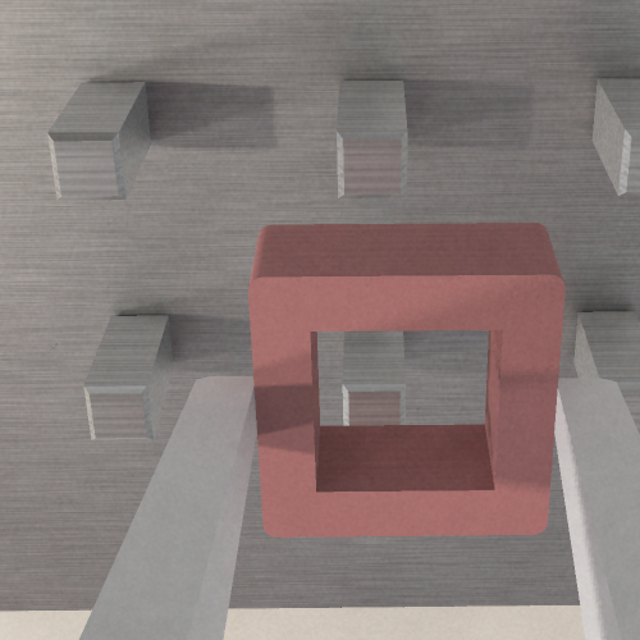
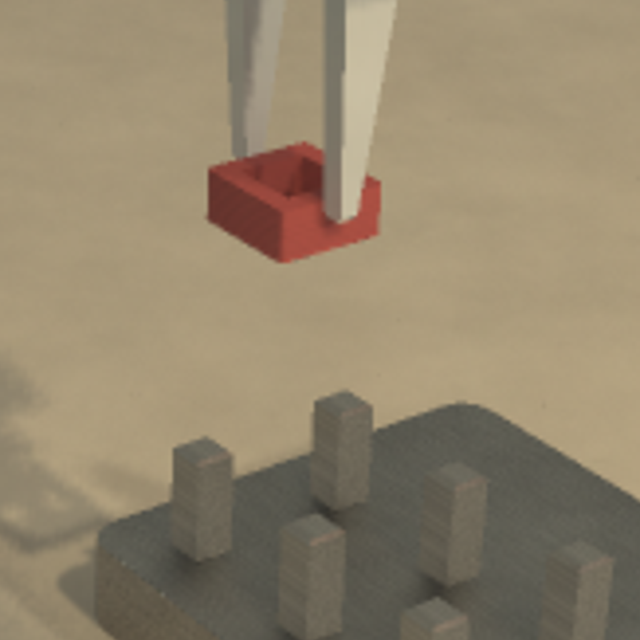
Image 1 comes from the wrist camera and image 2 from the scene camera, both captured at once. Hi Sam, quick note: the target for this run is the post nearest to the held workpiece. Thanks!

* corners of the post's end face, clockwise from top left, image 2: (287, 523), (317, 512), (340, 528), (310, 540)

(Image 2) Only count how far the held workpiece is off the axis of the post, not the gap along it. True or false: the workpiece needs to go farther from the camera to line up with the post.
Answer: True

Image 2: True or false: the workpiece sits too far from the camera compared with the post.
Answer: False
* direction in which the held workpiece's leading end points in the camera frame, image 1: [-0.01, -0.52, 0.86]
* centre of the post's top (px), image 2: (314, 526)
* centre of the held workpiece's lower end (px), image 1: (402, 351)
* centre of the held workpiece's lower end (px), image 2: (292, 227)
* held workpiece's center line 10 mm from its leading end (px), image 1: (405, 404)
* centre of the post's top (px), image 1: (372, 166)

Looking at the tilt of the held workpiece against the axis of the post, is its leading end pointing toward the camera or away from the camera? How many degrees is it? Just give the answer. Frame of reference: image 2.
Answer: 0 deg
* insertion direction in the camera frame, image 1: [-0.01, -0.52, 0.86]
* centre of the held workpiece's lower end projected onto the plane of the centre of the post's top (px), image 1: (390, 115)
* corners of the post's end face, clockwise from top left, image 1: (343, 139), (401, 138), (400, 193), (344, 194)
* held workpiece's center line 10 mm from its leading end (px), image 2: (294, 183)
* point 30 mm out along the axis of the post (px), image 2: (320, 407)

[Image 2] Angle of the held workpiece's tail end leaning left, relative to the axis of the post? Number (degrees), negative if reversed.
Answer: 0

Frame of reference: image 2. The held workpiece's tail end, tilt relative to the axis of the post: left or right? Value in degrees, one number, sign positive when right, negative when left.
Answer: 0
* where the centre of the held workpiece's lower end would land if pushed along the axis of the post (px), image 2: (279, 531)
